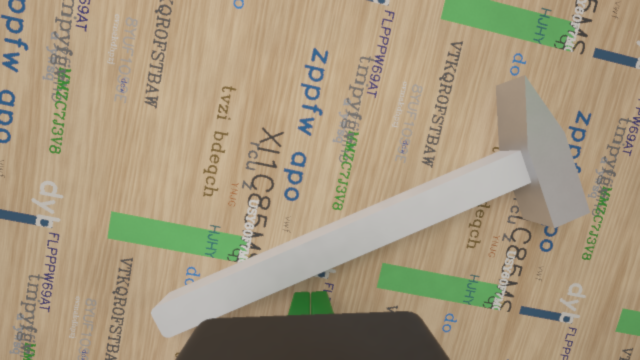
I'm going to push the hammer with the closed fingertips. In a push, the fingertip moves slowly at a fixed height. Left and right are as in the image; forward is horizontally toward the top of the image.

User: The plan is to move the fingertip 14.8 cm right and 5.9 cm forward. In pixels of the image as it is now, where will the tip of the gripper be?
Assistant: (571, 194)

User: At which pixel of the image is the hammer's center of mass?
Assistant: (507, 175)

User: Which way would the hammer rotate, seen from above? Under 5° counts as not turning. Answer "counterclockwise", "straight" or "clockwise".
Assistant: counterclockwise
